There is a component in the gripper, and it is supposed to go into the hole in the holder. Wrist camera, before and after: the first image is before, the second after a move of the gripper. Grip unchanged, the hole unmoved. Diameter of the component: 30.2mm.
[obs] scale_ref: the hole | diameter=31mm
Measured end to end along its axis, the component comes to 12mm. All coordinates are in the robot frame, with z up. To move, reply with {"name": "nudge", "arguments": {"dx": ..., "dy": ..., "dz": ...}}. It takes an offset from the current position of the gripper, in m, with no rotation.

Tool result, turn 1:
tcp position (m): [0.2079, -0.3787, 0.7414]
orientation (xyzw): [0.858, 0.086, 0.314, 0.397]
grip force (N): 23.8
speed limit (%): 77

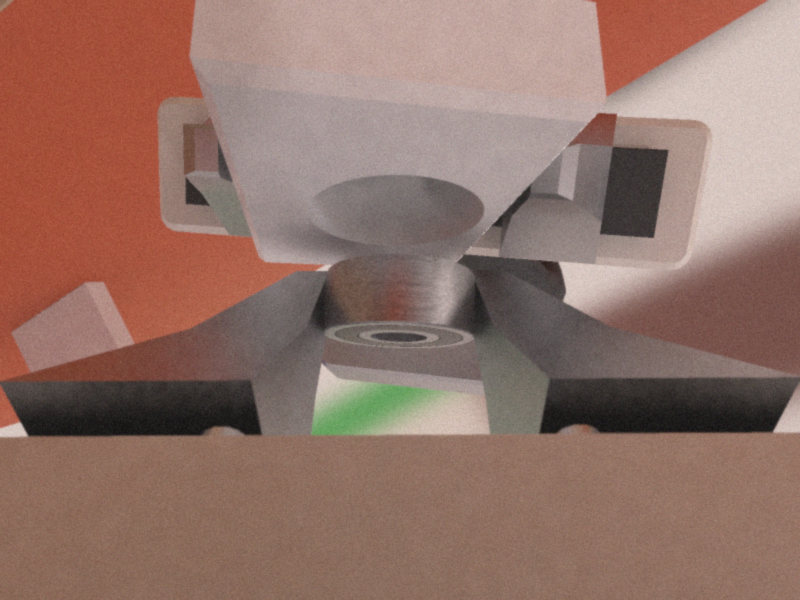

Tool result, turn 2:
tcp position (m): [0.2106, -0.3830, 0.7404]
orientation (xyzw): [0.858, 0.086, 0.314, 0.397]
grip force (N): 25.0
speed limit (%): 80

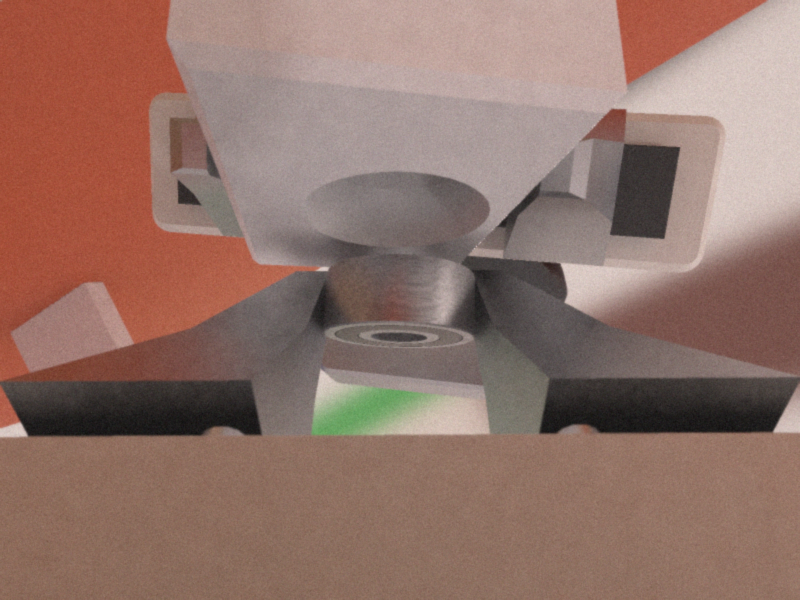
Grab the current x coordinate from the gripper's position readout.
0.2106
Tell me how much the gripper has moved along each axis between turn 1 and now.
[0.0027, -0.0043, -0.0010]
